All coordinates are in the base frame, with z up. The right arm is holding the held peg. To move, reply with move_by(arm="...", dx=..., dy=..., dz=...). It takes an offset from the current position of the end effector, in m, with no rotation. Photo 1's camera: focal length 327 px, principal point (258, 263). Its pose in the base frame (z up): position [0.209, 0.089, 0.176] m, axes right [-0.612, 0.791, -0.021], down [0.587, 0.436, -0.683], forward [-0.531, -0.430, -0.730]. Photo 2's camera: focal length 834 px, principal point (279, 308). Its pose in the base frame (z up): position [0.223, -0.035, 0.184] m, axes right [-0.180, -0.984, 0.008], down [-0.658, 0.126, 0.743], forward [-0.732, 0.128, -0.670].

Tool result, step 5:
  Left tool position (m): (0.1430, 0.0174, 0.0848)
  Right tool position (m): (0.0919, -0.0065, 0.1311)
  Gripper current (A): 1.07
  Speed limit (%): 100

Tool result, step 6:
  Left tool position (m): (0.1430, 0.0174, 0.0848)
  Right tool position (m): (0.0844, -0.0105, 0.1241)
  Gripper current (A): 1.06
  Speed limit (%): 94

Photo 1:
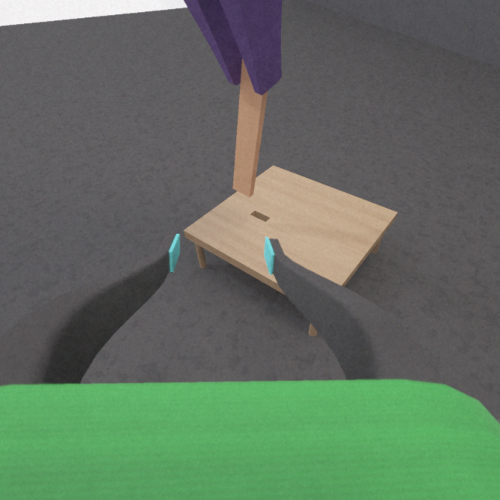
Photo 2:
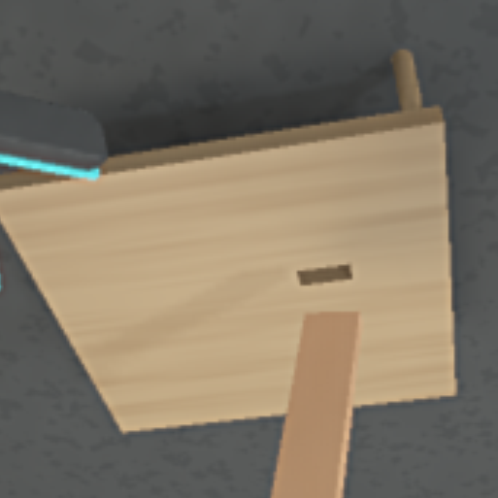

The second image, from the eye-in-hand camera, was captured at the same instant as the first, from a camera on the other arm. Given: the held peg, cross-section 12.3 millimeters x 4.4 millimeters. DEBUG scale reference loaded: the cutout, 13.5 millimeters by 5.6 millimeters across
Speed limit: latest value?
94%
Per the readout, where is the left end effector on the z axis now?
0.0848
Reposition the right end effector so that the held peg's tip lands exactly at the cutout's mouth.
move_by(arm="right", dx=-0.0127, dy=0.0026, dz=-0.0259)
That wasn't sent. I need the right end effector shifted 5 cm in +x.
move_by(arm="right", dx=0.0500, dy=0.0000, dz=0.0000)
